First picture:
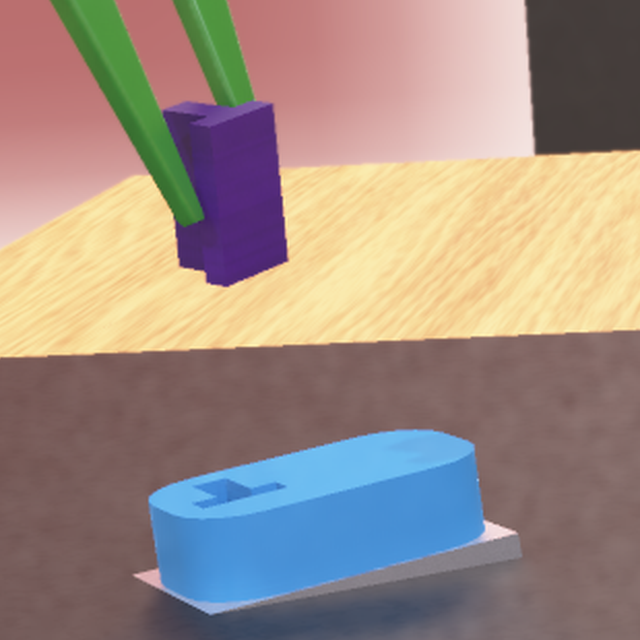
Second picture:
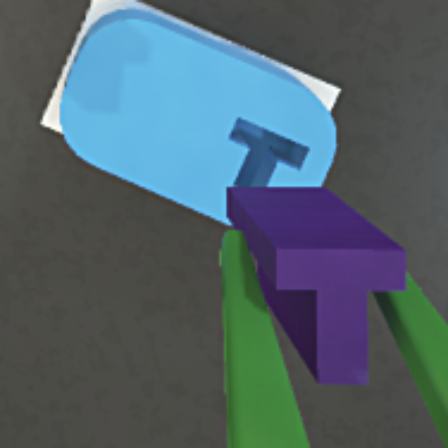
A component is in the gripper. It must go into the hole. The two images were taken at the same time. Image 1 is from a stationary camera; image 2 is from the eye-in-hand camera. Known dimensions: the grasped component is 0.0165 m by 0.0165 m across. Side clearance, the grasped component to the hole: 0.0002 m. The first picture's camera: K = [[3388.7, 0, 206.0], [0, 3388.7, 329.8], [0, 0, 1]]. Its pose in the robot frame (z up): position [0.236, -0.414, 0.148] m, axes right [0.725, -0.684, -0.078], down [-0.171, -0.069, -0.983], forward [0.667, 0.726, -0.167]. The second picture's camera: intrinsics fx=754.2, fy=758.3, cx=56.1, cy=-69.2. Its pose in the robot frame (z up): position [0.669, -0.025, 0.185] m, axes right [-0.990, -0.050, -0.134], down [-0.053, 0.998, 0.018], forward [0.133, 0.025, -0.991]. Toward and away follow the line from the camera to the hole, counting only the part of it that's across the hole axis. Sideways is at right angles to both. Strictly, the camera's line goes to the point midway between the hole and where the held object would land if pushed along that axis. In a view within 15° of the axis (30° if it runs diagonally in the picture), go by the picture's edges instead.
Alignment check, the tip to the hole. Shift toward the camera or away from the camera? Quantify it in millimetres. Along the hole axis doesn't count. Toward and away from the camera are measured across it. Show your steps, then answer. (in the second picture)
The second picture: tip at [276, 237], hole at [258, 167]
The first picture: tip at [224, 268], hole at [227, 490]
Let g be the gap along the axis, d the offset away from the second picture's camera, and s the offset to the right in the second picture
s ≈ -3.1 mm
In the second picture it looks 10.9 mm out along the axis: 0.38 g + 0.92 d + 0.02 s = 10.9
In the first picture it looks 39.4 mm out along the axis: 0.97 g + 0.07 d - 0.23 s = 39.4
Solving: g = 40.2 mm, d = -4.7 mm
Answer: away, 4.7 mm
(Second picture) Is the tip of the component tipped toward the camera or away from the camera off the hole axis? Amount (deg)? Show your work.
Tip at [276, 237]
20 mm back along its center line: [317, 286]
If it were straight, that would be at [309, 303]
The difference has a component of 10.8 px toward the camera
At about 7.17 px/mm, that's 10.8 / 7.17 = 1.5 mm
Its back end leans asin(1.5 / 20) = 4° that way, so its tip points away from the camera
Answer: away, 4 degrees
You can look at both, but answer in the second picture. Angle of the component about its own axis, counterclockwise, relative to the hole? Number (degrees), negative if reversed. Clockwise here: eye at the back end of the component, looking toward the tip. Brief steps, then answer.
Across its tip, its midline runs from [226, 237] to [326, 238]
Matched to the hole, that would run from [230, 217] to [323, 258]
So it's rolled about 23° counterclockwise
Answer: 23
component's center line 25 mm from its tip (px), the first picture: [210, 134]
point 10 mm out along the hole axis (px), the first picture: [219, 436]
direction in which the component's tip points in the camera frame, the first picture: [0.10, 0.94, 0.31]
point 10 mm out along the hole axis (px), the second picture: [268, 185]
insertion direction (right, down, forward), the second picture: [0.07, -0.05, 1.00]
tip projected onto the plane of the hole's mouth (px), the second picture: [235, 154]
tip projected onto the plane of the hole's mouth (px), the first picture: [256, 483]
